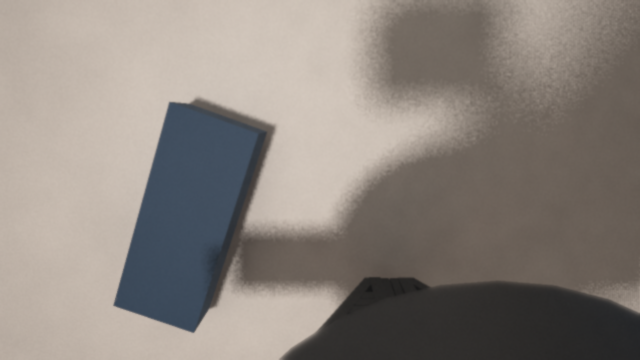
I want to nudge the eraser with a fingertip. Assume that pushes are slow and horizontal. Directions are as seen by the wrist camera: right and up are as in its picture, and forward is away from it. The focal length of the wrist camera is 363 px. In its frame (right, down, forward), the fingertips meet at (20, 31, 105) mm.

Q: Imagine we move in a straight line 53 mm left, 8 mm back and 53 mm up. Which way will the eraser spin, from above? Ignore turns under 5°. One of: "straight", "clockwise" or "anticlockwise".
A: anticlockwise
